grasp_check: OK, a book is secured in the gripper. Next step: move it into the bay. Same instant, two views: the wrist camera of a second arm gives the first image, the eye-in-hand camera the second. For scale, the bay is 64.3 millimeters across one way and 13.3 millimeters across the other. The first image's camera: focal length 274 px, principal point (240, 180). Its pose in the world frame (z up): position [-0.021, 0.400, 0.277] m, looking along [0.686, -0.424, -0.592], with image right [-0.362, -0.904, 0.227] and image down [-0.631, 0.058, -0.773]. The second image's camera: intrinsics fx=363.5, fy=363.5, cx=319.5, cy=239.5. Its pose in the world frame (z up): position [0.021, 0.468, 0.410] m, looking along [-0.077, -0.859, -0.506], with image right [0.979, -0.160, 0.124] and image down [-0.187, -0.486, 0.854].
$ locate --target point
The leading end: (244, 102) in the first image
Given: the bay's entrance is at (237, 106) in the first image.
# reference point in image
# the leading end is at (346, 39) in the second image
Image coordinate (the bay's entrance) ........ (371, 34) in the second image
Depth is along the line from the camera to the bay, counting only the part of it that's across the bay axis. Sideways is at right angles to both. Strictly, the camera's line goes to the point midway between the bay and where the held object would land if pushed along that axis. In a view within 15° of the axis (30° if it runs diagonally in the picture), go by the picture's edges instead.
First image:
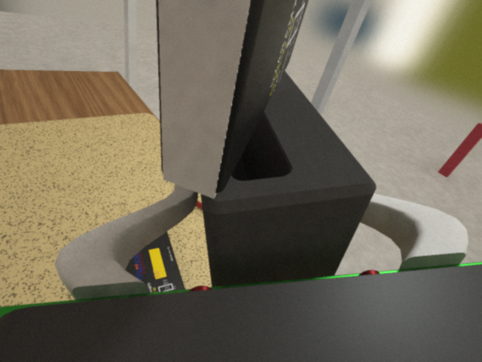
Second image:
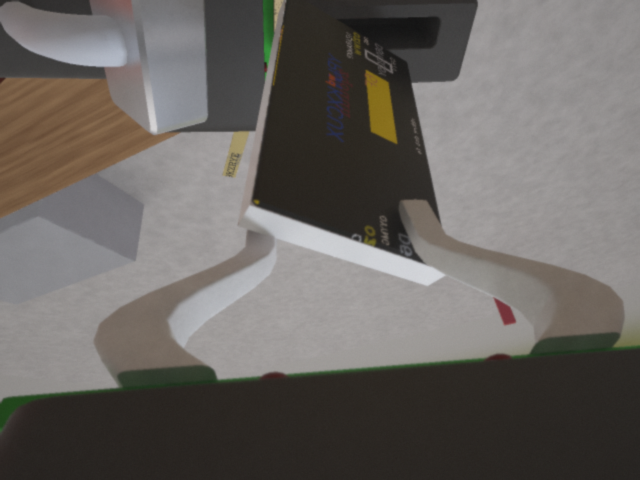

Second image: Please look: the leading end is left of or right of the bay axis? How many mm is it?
left, 11 mm
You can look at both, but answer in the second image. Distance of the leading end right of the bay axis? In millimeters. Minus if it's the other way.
-11
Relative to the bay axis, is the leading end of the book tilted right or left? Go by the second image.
right
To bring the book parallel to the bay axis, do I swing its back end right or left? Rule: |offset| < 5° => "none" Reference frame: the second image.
right
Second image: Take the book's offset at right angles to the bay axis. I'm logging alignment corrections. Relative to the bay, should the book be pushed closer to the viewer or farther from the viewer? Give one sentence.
It should be pushed farther from the viewer.
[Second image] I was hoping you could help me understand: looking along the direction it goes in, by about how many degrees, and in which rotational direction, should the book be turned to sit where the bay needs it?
28.1° counterclockwise
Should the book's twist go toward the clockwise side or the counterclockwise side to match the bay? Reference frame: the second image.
counterclockwise
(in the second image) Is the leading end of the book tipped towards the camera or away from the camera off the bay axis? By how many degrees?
towards, 4.6°
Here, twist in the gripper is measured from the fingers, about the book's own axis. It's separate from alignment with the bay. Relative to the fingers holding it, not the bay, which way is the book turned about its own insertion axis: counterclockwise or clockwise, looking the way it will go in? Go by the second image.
Clockwise
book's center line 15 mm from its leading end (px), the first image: (258, 38)
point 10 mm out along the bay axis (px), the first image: (237, 71)
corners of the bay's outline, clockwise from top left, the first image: (205, 67), (239, 65), (293, 173), (232, 180)
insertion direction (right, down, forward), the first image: [-0.01, 0.74, 0.67]
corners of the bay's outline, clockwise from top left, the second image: (301, 20), (441, 16), (435, 47), (302, 51)
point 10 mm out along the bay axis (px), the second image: (375, 41)
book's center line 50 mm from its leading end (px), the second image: (348, 107)
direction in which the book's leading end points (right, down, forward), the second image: [0.02, -0.82, 0.57]
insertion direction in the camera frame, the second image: [-0.08, -0.72, 0.69]
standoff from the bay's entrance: 7 mm
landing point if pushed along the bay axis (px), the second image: (344, 34)
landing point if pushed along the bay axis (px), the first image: (243, 128)
